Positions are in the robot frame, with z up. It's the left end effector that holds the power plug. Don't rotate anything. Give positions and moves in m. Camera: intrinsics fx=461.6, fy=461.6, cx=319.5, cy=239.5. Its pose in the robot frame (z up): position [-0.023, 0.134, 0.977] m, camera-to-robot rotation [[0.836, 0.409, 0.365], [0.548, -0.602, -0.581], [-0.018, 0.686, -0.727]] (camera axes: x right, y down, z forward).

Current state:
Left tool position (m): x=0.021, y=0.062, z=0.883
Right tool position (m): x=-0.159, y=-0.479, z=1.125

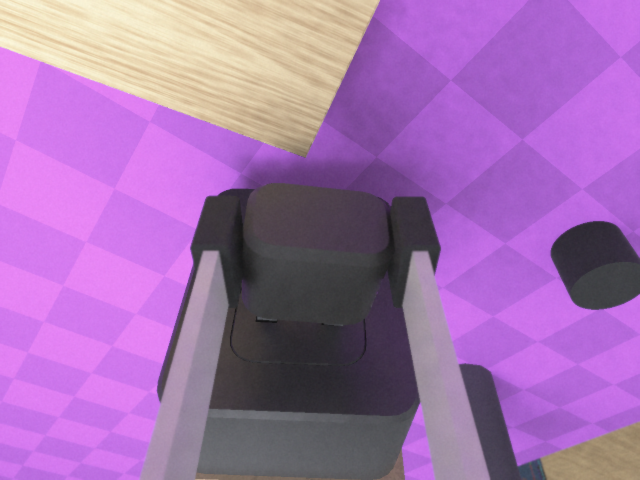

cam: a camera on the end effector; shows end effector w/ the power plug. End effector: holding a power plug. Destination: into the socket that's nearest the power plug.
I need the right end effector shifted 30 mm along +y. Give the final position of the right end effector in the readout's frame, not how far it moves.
x=-0.159, y=-0.449, z=1.125
